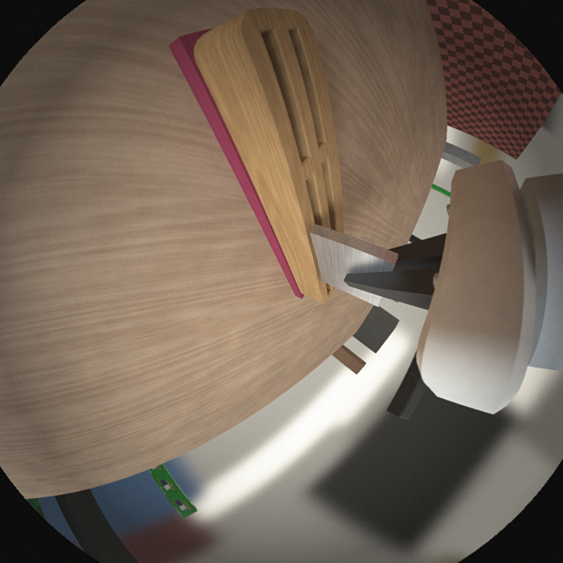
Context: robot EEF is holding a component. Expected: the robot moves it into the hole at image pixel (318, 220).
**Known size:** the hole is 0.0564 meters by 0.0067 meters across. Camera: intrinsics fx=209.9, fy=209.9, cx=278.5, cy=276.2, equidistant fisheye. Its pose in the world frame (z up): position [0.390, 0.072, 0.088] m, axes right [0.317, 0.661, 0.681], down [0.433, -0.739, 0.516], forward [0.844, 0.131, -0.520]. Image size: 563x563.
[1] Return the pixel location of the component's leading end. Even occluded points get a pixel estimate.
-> [319, 257]
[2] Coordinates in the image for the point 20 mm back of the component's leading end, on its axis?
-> [349, 269]
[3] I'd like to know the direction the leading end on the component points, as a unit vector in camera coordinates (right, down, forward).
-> [-0.79, -0.38, 0.48]
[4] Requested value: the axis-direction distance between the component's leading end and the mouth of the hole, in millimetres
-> 1.7 mm
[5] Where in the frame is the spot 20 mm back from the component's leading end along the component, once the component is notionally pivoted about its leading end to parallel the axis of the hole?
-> [349, 269]
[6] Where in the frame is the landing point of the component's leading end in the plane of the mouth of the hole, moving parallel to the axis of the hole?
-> [317, 256]
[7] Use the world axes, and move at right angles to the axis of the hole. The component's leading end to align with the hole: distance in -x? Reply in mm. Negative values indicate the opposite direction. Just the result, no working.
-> 23.7
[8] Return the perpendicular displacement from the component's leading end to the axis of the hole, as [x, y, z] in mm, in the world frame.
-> [-23.7, 9.8, -1.5]
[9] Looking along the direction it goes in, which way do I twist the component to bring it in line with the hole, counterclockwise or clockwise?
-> Twist it 2° clockwise.
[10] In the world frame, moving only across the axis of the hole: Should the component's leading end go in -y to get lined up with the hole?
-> No
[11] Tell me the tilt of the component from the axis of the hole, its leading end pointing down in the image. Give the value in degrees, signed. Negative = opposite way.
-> 0
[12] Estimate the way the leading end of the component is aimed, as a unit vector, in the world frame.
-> [-0.01, -0.18, -0.98]
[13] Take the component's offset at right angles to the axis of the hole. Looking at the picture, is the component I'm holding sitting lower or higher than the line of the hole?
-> lower
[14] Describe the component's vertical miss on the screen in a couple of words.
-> Too far down
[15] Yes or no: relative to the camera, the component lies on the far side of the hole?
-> Yes
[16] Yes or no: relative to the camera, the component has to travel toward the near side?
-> Yes
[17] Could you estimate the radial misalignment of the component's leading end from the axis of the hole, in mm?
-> 25.7 mm
